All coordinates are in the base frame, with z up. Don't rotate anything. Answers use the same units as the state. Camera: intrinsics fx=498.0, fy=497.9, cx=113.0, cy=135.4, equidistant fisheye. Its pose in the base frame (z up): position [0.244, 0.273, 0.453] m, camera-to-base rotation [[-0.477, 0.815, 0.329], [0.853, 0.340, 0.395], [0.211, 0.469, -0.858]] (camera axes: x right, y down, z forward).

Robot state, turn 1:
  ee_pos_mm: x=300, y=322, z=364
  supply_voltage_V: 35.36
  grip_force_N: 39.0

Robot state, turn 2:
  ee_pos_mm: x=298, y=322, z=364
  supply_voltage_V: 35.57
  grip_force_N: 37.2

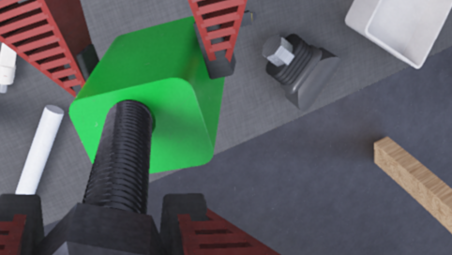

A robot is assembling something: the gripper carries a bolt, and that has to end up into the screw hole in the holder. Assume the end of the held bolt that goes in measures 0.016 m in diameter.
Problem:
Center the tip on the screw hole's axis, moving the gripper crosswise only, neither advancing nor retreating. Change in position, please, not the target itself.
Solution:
x=2, y=1, z=0
